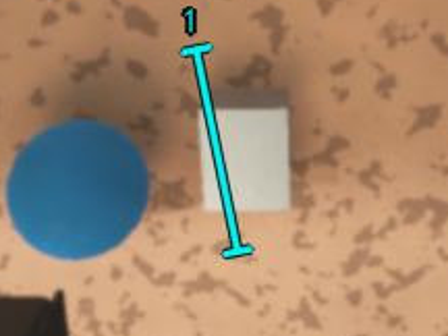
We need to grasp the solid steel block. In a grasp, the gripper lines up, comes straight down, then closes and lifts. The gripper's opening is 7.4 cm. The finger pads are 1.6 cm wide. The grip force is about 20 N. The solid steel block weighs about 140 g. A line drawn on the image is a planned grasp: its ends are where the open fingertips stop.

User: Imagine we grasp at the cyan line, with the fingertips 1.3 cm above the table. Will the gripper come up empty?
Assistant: No.
